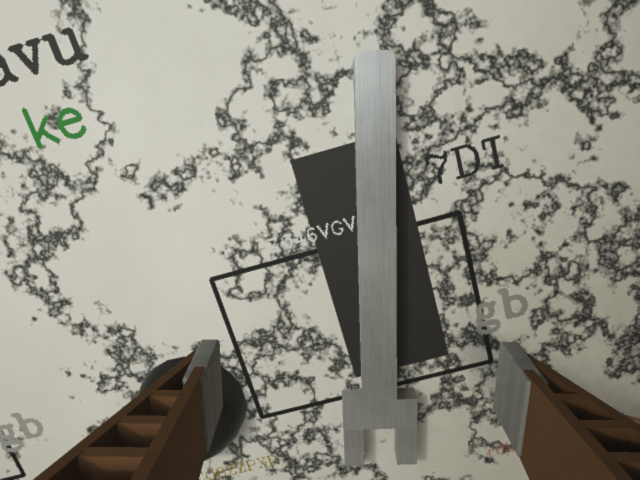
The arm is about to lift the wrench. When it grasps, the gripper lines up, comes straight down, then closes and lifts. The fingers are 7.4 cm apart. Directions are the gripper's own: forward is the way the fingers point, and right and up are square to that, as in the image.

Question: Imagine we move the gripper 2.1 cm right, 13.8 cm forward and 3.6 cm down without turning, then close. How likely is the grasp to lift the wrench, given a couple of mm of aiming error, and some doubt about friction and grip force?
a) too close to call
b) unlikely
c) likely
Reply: a

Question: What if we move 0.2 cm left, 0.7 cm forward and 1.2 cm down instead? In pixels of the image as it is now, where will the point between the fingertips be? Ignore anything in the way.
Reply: [349, 399]

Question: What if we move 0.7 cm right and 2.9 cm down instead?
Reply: [379, 463]

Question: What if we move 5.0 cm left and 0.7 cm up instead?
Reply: [171, 351]

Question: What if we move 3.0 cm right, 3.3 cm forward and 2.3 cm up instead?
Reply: [449, 256]

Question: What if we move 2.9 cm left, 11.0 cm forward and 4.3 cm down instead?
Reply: [282, 332]

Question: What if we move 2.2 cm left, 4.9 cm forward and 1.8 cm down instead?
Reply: [288, 345]
